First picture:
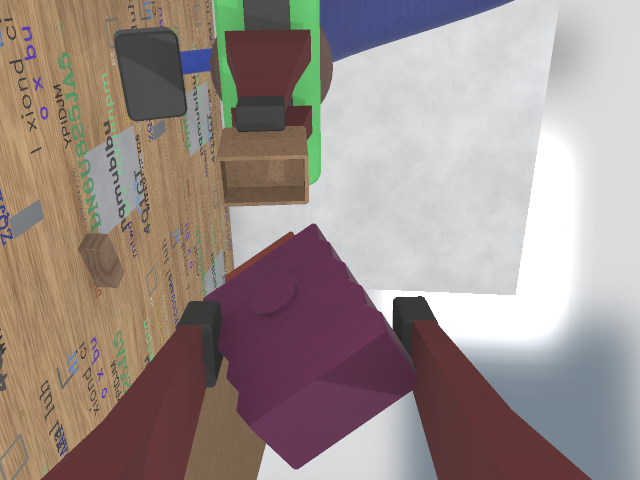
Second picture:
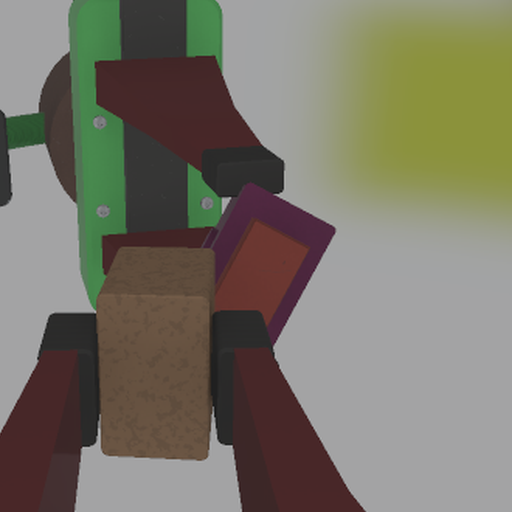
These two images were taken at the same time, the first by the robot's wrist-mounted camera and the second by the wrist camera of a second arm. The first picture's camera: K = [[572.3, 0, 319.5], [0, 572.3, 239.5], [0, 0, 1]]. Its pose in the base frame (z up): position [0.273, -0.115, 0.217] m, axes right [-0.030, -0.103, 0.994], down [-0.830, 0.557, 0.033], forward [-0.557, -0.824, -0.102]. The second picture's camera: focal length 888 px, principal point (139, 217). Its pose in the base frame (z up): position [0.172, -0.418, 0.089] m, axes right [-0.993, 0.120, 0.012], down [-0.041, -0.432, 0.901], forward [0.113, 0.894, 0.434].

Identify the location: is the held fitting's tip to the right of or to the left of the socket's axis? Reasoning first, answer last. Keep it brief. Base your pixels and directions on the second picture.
Tip at (256, 283), socket at (166, 321)
Gap along the axis ≈ 24.1 mm
Pushed straight in, it lands at (256, 329)
Its miss has a component of 90.4 px to the right
Scale that way ≈ 5.37 px/mm
Offset = 90.4 / 5.37 = 16.8 mm
So: Right
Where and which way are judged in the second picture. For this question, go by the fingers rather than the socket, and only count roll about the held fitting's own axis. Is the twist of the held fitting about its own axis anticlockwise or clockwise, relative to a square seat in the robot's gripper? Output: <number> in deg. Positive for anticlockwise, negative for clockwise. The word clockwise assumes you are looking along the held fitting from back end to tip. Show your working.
Across its tip, its midline runs from (230, 331) to (282, 235)
Square in the fingers, that would run from (256, 338) to (255, 228)
So it's rolled about 29° anticlockwise
So: 29
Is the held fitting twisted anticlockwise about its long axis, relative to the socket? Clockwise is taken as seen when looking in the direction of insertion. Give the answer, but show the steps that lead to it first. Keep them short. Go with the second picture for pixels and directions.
Across its tip, its midline runs from (230, 331) to (282, 235)
Matched to the socket, that would run from (255, 338) to (256, 228)
So it's rolled about 28° anticlockwise
So: Yes
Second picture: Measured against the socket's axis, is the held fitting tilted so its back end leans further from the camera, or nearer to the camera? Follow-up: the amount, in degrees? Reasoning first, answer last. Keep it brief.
Tip at (256, 283)
50 mm back along its center line: (241, 268)
If it were straight, that would be at (255, 216)
The difference has a component of 51.2 px further from the camera
At about 3.57 px/mm, that's 51.2 / 3.57 = 14.3 mm
Its back end leans asin(14.3 / 50) = 17° that way, so its tip points nearer to the camera
So: Further, 17 degrees
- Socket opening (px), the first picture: (263, 181)
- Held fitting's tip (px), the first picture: (268, 267)
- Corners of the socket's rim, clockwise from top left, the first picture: (220, 161), (304, 158), (305, 200), (224, 203)
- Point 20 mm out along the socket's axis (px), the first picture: (261, 213)
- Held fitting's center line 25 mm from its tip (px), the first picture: (292, 313)
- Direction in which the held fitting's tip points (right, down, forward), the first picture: [-0.33, -0.47, 0.82]
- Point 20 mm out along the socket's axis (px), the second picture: (175, 283)
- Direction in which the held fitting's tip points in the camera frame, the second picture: [-0.05, 0.00, -1.00]
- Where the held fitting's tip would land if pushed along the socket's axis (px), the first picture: (269, 225)
